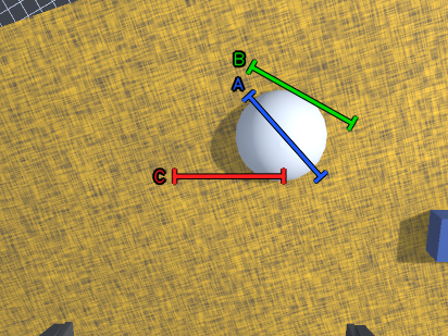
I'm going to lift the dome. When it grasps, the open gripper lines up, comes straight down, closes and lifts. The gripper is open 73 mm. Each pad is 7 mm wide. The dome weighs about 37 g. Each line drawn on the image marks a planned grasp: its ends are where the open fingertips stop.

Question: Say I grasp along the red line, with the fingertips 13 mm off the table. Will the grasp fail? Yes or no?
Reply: Yes
